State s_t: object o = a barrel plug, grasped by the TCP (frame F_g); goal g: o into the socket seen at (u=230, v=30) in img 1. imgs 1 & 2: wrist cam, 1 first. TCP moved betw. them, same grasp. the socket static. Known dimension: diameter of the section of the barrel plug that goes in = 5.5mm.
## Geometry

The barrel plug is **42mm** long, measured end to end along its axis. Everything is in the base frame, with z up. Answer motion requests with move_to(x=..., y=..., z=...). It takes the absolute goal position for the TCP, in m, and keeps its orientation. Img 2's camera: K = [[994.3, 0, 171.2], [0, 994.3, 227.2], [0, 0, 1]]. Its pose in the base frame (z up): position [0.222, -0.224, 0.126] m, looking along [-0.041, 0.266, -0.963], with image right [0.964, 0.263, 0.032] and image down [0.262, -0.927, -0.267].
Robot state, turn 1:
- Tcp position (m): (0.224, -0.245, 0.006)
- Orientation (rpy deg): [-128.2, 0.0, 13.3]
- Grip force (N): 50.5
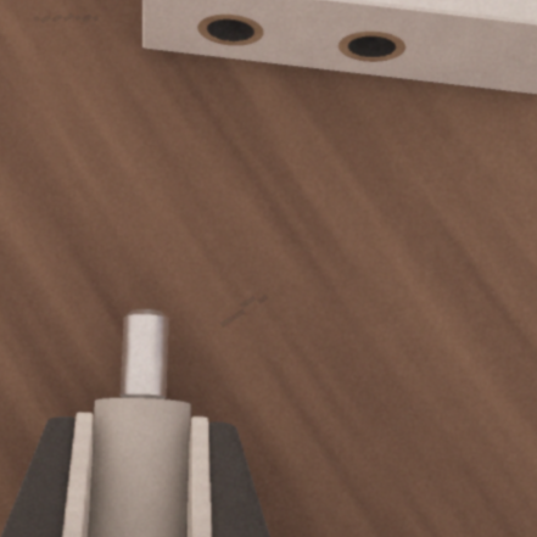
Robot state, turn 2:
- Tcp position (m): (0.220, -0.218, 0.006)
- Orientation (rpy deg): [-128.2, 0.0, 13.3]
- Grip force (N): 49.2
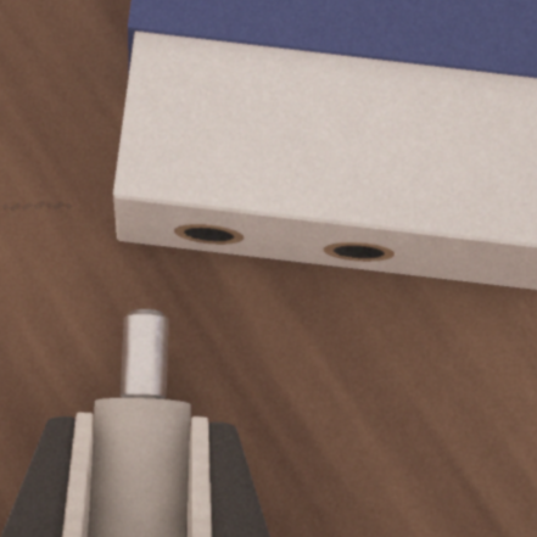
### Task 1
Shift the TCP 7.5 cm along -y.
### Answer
move_to(x=0.220, y=-0.293, z=0.006)
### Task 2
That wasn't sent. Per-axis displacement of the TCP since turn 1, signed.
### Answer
(-0.004, 0.027, 0.000)
